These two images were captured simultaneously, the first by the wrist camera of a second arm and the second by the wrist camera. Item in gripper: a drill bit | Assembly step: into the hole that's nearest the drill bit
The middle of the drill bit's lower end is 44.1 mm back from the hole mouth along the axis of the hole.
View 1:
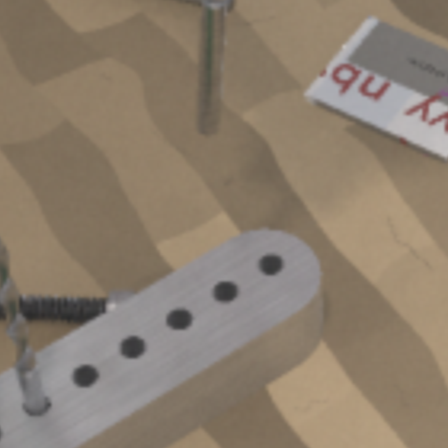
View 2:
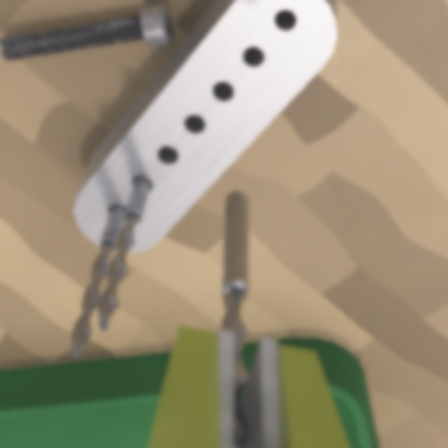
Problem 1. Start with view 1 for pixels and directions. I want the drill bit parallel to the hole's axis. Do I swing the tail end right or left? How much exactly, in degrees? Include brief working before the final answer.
Leading end at [207, 128]
20 mm back along its center line: [212, 28]
If it were straight, that would be at [197, 36]
The difference has a component of 16.6 px right
At about 6.93 px/mm, that's 16.6 / 6.93 = 2.4 mm
Its tail end leans asin(2.4 / 20) = 7° that way, so its leading end points left
Final answer: 7 degrees left

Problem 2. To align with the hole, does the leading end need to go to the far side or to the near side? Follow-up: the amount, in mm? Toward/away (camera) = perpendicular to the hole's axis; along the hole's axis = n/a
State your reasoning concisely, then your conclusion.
View 1: leading end at [207, 128], hole at [225, 291]
View 2: leading end at [236, 200], hole at [253, 56]
Let g be the gap along the axis, d the offset away from view 1's camera, and s the offset to the right in view 1
s ≈ 0.2 mm
In view 1 it looks 25.0 mm out along the axis: 0.6 g + 0.8 d = 25.0
In view 2 it looks 21.7 mm out along the axis: 0.47 g - 0.76 d - 0.46 s = 21.7
Solving: g = 43.8 mm, d = -1.6 mm
Final answer: 1.6 mm to the far side

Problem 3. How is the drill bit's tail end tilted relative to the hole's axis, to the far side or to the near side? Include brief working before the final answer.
If it were straight, the drill bit would be seen about 41° from end-on
It's seen about 46° from end-on
Its tail end leans 46 - 41 = 5° to the far side, so its leading end points to the near side
Final answer: Far side

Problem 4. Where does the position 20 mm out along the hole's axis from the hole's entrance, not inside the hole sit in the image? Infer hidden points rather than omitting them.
[217, 219]

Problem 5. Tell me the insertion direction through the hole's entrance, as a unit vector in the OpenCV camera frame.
[0.06, 0.57, 0.82]

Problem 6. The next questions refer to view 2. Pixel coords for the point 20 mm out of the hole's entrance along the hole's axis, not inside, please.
[244, 112]

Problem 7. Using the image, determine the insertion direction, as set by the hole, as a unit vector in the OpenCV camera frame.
[0.05, -0.69, 0.72]

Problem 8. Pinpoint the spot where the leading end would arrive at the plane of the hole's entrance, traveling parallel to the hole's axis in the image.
[257, 64]

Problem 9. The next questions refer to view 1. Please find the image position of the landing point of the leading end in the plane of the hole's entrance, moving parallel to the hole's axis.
[227, 299]
